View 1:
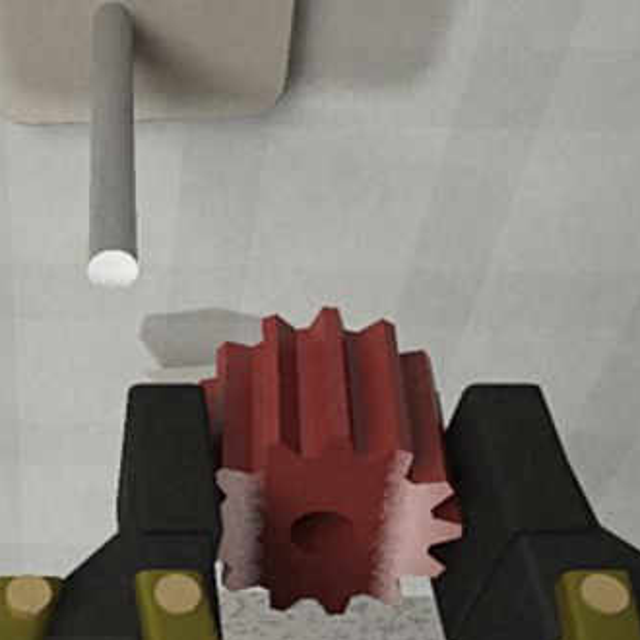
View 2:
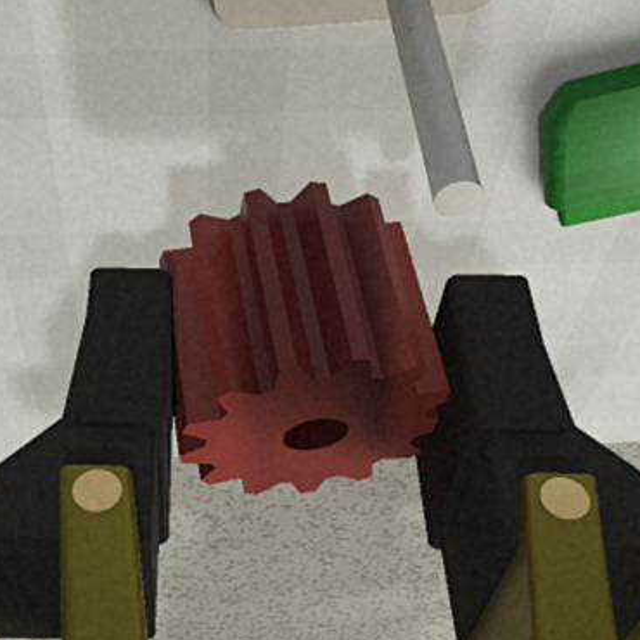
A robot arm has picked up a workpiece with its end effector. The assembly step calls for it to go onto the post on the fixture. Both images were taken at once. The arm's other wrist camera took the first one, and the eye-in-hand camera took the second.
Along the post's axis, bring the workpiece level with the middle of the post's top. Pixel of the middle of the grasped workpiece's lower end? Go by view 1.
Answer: [299, 311]
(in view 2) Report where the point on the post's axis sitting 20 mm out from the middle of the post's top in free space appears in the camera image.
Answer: [486, 308]
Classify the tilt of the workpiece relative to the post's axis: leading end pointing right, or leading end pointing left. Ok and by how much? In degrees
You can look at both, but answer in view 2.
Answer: 4 degrees left
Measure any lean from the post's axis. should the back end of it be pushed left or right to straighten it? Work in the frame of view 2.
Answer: left
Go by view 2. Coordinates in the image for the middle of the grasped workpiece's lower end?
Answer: [280, 268]
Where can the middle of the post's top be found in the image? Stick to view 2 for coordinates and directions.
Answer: [458, 199]
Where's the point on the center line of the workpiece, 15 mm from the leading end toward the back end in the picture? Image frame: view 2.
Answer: [301, 369]
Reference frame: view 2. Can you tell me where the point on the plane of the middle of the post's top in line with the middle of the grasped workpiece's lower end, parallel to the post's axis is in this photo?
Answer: [269, 167]
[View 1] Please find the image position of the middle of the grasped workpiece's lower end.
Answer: [314, 402]
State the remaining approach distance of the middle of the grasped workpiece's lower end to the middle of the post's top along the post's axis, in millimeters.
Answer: 18.3 mm
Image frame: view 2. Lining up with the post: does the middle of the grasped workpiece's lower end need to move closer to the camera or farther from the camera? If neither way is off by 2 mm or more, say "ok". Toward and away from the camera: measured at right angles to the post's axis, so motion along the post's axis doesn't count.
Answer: Farther
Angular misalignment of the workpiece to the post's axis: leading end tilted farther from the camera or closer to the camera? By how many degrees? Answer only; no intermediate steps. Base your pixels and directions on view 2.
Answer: 6 degrees closer
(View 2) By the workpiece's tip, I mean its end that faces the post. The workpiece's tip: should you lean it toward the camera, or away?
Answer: away
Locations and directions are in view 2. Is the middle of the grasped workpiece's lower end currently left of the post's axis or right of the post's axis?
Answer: Left
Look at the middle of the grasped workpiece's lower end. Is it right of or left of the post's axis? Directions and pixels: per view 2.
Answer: Left
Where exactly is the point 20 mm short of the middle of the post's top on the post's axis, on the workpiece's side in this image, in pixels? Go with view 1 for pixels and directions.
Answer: [113, 369]
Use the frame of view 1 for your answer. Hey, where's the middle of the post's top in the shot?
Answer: [112, 270]
